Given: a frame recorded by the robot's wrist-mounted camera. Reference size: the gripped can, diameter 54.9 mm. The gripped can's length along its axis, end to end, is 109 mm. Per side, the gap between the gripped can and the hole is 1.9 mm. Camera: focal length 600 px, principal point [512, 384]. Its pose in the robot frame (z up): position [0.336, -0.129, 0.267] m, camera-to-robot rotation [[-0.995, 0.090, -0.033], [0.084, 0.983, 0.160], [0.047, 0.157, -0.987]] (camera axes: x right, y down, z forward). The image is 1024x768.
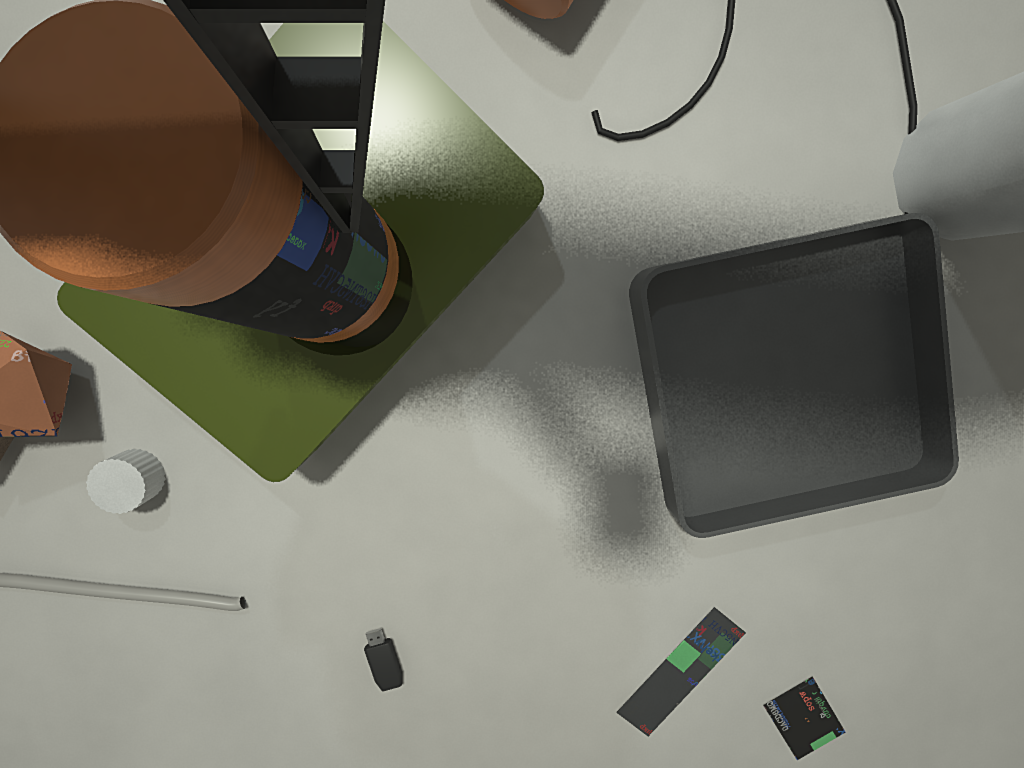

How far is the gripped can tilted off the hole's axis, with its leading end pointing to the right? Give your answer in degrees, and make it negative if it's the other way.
6

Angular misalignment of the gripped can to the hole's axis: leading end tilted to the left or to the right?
Right

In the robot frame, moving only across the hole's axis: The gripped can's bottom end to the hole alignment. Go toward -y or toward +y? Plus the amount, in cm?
+y, 0.43 cm

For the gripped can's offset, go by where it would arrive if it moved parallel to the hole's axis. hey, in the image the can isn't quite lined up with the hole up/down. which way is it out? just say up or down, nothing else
up

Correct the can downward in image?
Yes

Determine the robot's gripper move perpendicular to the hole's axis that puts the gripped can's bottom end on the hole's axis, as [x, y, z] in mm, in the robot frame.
[0.1, 4.3, 0.0]

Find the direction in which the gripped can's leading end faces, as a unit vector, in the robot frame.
[-0.09, 0.19, -0.98]

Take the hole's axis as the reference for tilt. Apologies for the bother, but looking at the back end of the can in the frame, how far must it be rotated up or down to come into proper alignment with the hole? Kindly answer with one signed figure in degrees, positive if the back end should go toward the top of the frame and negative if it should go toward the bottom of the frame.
-10°

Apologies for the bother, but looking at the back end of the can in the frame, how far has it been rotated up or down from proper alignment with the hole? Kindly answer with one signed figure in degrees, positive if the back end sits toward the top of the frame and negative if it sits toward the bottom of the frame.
+10°
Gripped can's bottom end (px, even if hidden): [325, 267]
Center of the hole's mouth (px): [336, 280]
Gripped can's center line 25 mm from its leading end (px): [297, 250]
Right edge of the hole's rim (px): [412, 280]
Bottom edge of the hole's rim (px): [339, 355]
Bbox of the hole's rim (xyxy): [259, 202, 412, 355]
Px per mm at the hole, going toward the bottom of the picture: 2.6
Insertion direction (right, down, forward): [-0.05, -0.16, 0.99]
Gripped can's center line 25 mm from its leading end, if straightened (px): [305, 264]
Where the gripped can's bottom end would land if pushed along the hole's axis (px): [335, 268]
